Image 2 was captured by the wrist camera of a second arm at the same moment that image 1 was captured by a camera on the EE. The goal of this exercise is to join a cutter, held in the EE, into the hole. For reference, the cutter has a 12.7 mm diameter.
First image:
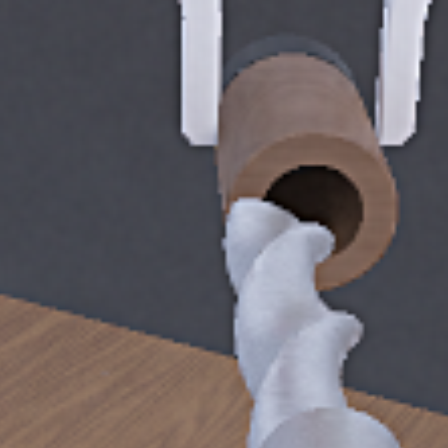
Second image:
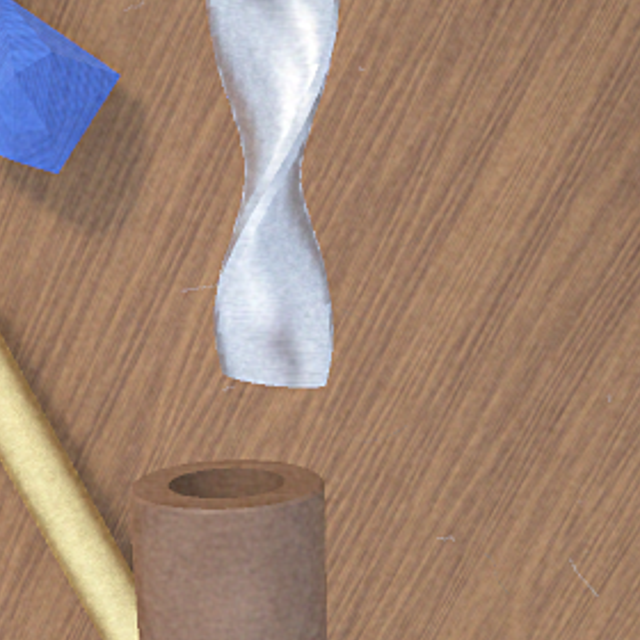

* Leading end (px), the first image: (276, 232)
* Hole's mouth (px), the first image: (311, 213)
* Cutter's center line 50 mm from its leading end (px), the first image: (307, 377)
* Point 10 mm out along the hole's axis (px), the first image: (319, 243)
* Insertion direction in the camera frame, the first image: [0.00, -0.43, 0.90]
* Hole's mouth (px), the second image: (226, 482)
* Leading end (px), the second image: (273, 377)
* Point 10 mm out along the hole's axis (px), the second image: (222, 394)
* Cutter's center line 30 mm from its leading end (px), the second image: (272, 77)
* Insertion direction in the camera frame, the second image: [0.04, 0.96, 0.29]
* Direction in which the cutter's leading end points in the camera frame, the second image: [0.02, 0.92, 0.38]
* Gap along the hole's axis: 0.0120 m
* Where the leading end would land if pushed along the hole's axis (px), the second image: (276, 485)
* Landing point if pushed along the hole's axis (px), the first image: (268, 197)
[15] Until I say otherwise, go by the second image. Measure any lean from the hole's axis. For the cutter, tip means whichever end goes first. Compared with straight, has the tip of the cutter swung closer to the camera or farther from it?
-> farther
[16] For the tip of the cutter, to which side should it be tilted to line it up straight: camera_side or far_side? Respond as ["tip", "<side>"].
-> ["tip", "camera_side"]
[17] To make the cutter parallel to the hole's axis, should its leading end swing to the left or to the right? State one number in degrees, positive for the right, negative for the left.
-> 1
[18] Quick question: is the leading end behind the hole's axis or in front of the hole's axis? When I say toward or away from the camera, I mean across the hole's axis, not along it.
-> In front
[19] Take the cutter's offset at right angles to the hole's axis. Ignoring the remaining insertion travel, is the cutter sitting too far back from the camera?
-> No.
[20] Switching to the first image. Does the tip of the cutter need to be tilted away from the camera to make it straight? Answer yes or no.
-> no
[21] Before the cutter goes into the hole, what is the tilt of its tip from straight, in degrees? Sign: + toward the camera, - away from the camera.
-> -6°
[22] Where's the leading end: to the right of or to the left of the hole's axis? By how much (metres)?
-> Left, 0.0048 m
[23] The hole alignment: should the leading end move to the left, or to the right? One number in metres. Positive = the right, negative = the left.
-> 0.0048
